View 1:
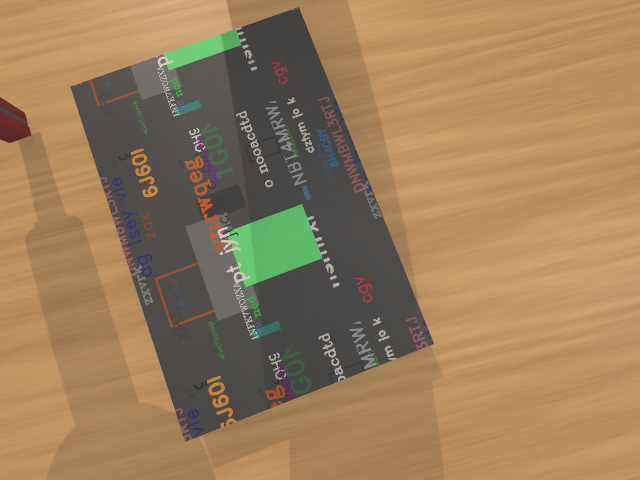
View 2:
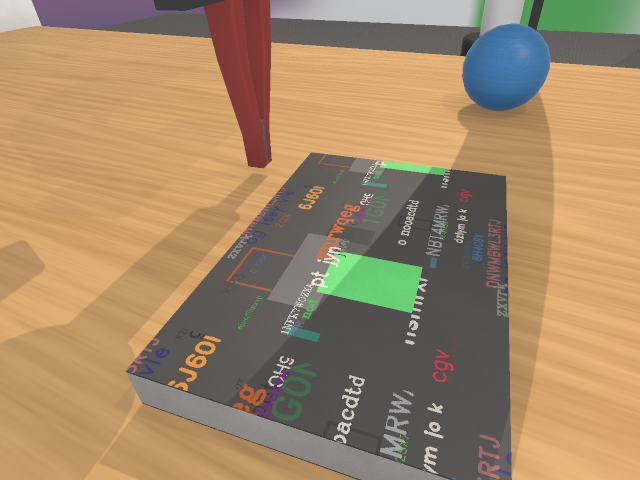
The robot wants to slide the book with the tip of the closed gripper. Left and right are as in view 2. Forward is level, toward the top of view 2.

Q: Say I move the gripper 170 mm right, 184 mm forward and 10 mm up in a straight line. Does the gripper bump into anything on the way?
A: No
